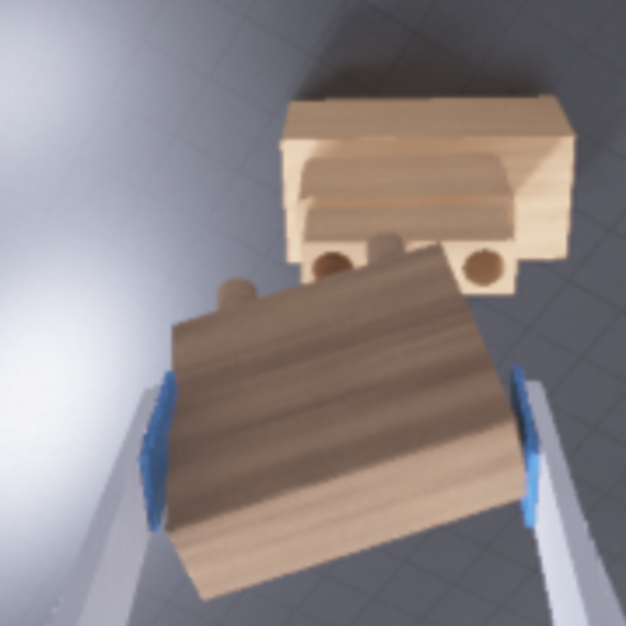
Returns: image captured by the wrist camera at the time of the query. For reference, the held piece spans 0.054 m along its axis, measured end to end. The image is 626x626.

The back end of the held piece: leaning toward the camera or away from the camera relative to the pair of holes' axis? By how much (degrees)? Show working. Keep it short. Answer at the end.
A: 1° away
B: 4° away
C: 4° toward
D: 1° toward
If it were straight, the held piece would be seen about 32° from end-on
It's seen about 36° from end-on
Its back end leans 36 - 32 = 4° away from the camera, so its tip points toward the camera
Final answer: B
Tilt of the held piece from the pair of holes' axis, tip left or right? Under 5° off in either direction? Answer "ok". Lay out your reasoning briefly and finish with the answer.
Tip at (310, 269)
50 mm back along its center line: (351, 489)
If it were straight, that would be at (288, 474)
The difference has a component of 63.1 px right
At about 7.59 px/mm, that's 63.1 / 7.59 = 8.3 mm
Its back end leans asin(8.3 / 50) = 10° that way, so its tip points left
Final answer: Left
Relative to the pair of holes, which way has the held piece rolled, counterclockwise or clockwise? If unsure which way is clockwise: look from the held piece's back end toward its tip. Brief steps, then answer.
Across its tip, its midline runs from (217, 298) to (402, 241)
Matched to the pair of holes, that would run from (213, 280) to (405, 259)
So it's rolled about 14° counterclockwise
Final answer: Counterclockwise
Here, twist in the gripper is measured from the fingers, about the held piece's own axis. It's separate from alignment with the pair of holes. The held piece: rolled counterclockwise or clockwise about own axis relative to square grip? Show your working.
Across its tip, its midline runs from (217, 298) to (402, 241)
Square in the fingers, that would run from (213, 280) to (405, 259)
So it's rolled about 13° counterclockwise
Final answer: Counterclockwise
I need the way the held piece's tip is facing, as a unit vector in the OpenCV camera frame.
[-0.17, -0.44, 0.88]
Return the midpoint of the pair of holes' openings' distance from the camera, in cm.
17.3 cm
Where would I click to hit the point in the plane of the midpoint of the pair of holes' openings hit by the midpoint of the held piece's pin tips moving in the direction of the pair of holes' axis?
(311, 261)
